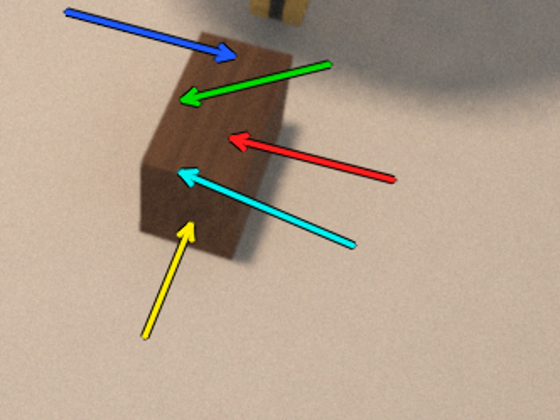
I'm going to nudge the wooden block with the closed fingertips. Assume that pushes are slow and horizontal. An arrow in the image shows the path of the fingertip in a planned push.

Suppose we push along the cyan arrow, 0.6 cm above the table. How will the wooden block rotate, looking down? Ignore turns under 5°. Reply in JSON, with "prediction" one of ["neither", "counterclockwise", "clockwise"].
{"prediction": "clockwise"}
